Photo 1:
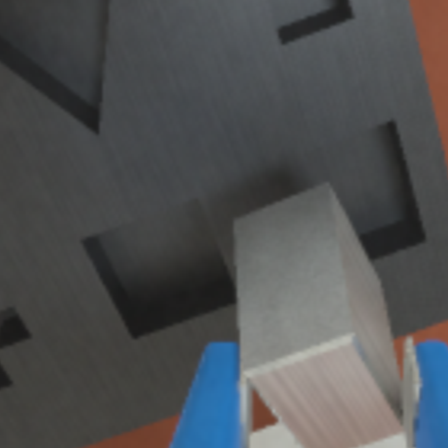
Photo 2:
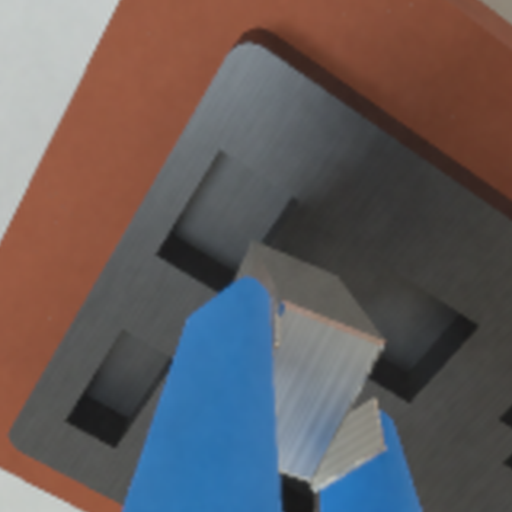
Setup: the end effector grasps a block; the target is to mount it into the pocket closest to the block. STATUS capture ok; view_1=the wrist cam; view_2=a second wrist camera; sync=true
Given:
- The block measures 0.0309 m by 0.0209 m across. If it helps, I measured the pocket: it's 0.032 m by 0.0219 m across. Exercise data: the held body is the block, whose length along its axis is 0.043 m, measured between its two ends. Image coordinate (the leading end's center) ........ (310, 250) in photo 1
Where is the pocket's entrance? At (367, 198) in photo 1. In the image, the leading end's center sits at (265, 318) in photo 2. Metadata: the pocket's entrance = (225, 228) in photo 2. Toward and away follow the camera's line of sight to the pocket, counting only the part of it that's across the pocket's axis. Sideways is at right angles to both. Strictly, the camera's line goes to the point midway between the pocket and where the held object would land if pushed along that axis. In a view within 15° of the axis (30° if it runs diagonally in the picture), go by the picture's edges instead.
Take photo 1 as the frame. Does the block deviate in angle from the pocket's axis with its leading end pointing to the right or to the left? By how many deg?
8° right
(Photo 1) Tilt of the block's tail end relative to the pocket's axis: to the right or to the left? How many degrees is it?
8° left
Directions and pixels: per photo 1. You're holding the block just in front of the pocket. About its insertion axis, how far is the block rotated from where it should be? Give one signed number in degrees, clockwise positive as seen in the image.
-7°
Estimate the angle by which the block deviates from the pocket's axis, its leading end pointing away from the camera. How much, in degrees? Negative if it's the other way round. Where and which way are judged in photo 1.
-14
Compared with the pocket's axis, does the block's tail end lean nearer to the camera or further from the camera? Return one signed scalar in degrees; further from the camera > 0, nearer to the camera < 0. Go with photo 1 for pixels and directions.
14
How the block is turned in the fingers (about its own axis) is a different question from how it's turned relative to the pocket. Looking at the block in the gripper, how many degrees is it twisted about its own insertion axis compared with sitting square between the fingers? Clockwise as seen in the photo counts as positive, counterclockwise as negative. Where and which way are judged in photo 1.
-24°
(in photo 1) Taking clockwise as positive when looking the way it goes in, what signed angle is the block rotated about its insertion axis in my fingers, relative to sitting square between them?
-24°
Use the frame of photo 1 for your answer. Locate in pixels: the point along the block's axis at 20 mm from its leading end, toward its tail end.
(319, 317)
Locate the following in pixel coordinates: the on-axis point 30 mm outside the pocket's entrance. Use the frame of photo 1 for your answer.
(395, 253)
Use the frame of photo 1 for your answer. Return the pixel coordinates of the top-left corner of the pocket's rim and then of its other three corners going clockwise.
(303, 152), (395, 119), (427, 241), (343, 271)
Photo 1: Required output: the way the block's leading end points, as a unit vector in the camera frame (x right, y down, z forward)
[-0.10, -0.77, 0.63]
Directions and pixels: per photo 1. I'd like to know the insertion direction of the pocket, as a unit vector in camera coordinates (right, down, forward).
[-0.15, -0.56, 0.82]
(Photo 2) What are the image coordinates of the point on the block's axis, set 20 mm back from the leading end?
(279, 351)
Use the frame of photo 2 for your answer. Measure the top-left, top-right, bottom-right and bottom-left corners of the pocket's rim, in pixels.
(219, 149), (299, 201), (230, 300), (154, 255)
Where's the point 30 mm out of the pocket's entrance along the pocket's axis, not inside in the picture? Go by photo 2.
(205, 283)
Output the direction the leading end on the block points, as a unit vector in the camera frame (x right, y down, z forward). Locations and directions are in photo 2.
[-0.16, -0.40, 0.90]
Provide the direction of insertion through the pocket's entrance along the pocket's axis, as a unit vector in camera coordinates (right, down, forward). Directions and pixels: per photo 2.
[0.08, -0.54, 0.84]
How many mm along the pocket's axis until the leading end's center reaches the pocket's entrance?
22.6 mm
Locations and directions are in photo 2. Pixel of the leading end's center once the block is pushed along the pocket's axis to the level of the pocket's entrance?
(275, 275)
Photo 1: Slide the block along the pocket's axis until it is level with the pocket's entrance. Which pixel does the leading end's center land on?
(297, 209)
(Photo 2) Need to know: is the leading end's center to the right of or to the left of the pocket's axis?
Right
